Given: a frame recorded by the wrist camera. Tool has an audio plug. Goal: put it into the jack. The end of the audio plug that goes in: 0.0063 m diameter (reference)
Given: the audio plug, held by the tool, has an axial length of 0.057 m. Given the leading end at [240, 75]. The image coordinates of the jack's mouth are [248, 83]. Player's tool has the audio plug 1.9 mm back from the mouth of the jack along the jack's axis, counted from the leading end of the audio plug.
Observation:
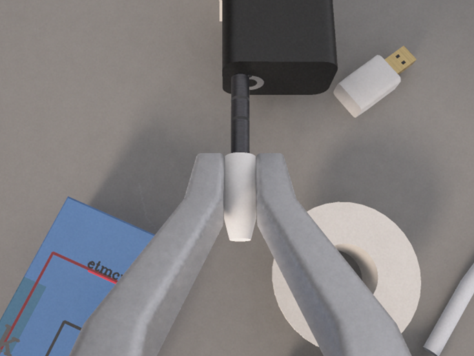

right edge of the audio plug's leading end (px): [246, 75]
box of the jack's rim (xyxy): [239, 78, 257, 86]
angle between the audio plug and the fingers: 38°
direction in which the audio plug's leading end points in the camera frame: [0.00, -0.96, 0.27]
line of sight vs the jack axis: 63°
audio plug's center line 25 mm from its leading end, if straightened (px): [241, 143]
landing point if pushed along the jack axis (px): [240, 70]
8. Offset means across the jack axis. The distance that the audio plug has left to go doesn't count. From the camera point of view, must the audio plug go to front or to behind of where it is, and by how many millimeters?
To behind, 9 mm
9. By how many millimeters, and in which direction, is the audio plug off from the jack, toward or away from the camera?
9 mm toward the camera
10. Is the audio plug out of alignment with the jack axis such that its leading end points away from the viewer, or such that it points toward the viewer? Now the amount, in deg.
0°
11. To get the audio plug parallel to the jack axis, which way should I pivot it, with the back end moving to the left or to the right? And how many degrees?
1° right
